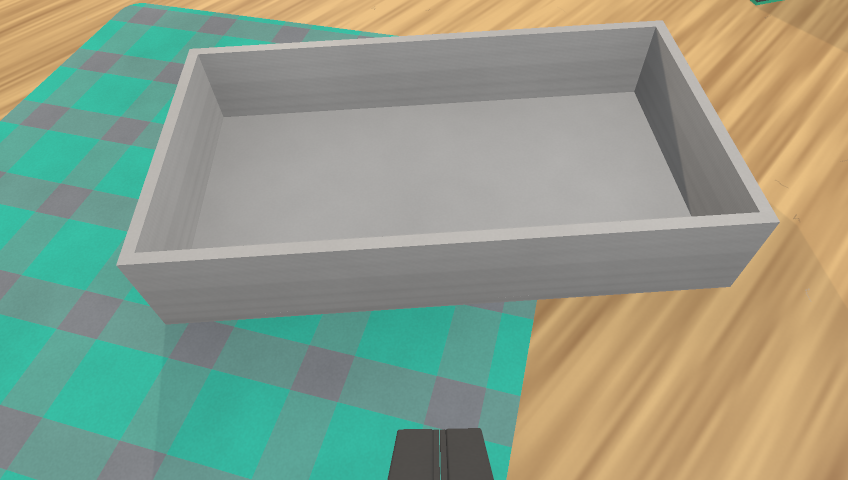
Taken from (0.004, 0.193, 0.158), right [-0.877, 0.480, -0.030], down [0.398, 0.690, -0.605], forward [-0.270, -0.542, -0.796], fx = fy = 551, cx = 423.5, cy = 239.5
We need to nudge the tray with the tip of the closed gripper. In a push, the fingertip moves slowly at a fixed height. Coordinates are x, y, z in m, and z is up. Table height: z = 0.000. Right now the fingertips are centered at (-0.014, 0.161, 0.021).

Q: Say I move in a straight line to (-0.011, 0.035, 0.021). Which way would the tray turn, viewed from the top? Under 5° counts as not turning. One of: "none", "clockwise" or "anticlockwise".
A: clockwise
